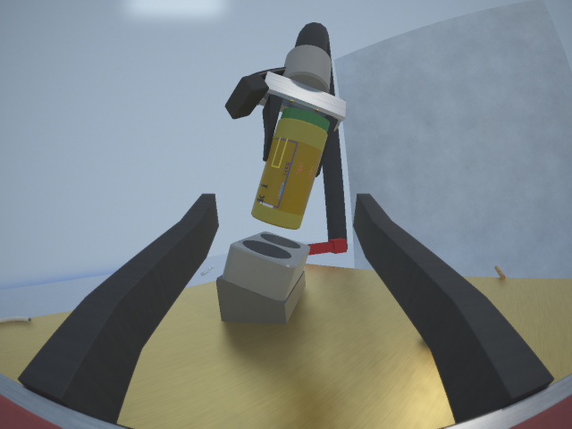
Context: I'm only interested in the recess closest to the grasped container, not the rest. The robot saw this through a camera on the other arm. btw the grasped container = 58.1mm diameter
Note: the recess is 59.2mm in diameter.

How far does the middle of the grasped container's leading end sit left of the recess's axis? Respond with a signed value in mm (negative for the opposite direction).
0.2
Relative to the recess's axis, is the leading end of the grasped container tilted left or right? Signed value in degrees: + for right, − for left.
0
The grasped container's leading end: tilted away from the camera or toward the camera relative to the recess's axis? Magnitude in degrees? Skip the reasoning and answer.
0°
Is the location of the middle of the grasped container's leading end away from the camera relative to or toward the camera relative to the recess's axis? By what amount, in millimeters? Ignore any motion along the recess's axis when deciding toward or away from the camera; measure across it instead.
Unclear from this view: somewhere between 15.0 mm toward and 5.0 mm away. I'd look again from closer, or from another side.
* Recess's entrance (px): [267, 249]
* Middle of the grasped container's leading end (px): [275, 222]
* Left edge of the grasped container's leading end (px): [252, 215]
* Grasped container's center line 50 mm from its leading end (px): [287, 179]
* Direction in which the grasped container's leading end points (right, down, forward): [-0.29, 0.95, 0.10]
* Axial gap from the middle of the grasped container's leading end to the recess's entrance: 33.0 mm
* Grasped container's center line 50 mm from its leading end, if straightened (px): [287, 179]
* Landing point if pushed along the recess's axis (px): [267, 249]
